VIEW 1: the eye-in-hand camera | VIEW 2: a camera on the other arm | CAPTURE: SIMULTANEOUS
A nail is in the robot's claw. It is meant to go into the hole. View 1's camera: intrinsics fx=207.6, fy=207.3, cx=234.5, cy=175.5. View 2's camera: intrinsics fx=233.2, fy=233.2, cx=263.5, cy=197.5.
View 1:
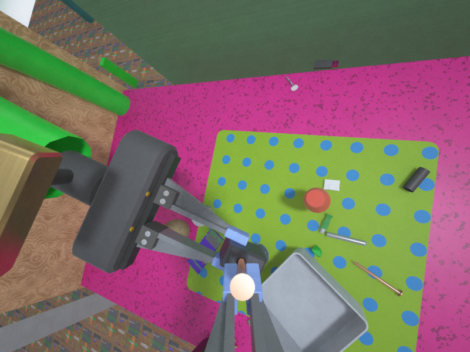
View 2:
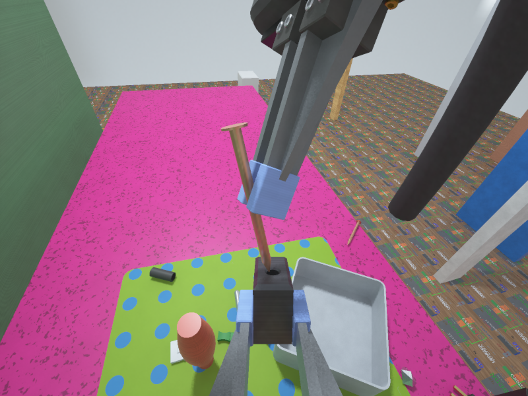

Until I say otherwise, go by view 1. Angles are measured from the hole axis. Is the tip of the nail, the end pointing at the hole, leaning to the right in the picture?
Yes

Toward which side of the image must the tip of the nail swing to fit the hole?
Left

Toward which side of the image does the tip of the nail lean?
Right

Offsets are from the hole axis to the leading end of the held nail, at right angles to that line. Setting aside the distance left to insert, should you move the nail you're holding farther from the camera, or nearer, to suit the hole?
Farther

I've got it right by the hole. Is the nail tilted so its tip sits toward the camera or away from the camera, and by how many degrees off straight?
Tip away from the camera, 17°

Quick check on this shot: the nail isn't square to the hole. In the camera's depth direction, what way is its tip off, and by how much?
Away from the camera, 17°
